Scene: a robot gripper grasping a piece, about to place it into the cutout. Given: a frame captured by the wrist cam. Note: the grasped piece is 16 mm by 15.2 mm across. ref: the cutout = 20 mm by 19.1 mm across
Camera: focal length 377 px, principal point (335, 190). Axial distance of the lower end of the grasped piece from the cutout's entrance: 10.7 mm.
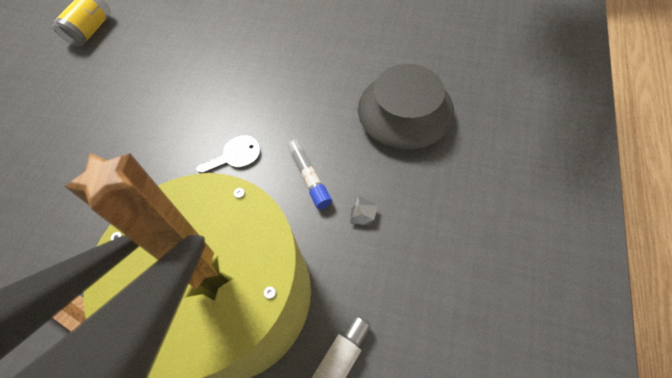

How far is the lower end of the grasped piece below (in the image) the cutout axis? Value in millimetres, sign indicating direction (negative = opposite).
-2.1
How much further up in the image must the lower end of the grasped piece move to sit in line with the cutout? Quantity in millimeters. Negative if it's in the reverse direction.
-2.1
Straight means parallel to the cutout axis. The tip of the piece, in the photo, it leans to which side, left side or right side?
left
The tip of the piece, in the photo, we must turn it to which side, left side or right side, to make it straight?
right
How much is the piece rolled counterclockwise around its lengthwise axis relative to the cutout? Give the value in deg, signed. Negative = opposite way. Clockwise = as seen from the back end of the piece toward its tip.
-21
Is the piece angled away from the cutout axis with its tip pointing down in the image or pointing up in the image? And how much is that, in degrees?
down, 1 degree
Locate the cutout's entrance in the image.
(207, 280)
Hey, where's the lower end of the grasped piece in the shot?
(200, 269)
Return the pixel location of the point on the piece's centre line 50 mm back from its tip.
(146, 219)
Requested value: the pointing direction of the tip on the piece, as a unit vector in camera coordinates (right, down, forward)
[0.00, 0.48, 0.88]
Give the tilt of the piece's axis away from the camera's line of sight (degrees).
25 degrees
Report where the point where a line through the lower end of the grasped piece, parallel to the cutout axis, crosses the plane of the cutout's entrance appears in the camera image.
(209, 276)
